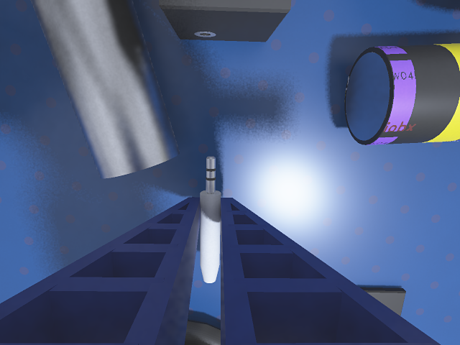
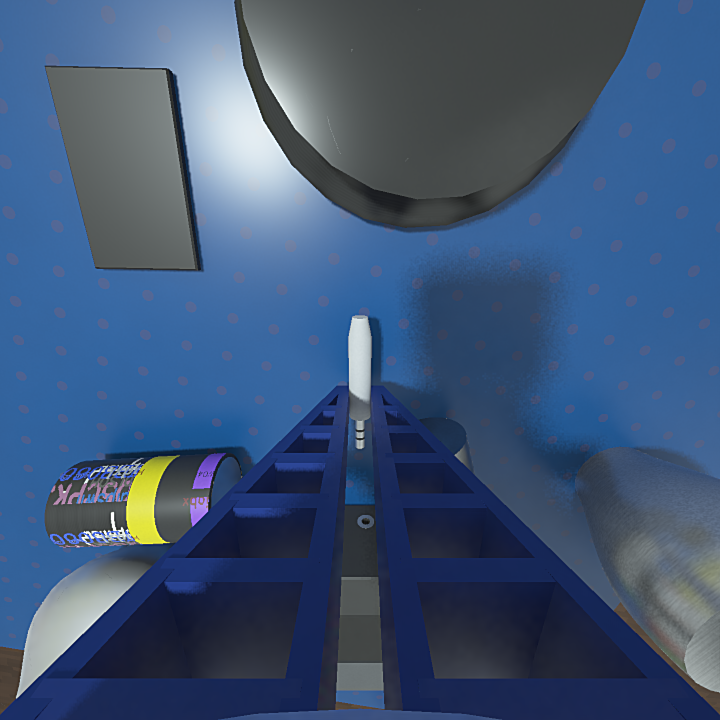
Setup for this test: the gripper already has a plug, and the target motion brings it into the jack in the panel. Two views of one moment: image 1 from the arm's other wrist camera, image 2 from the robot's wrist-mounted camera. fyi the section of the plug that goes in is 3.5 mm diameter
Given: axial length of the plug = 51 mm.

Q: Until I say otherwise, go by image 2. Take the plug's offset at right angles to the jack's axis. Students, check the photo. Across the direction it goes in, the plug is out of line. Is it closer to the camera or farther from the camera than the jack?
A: Closer
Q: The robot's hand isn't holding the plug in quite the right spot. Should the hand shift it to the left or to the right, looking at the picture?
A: It should shift it to the right.
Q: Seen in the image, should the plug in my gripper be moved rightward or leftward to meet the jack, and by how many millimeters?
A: Rightward, 2.5 mm
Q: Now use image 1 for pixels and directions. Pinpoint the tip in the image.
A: (210, 156)
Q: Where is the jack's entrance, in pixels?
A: (205, 34)
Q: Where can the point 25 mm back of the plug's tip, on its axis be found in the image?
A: (210, 219)
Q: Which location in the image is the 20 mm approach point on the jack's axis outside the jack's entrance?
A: (204, 93)
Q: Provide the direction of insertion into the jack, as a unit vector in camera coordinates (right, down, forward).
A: [0.02, -0.97, -0.24]
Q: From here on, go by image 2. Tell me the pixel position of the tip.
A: (360, 447)
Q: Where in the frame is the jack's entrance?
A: (365, 521)
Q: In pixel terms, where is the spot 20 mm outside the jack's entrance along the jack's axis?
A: (366, 485)
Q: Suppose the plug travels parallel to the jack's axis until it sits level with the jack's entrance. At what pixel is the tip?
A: (360, 530)
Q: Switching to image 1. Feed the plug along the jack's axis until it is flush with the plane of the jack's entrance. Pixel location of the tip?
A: (212, 31)
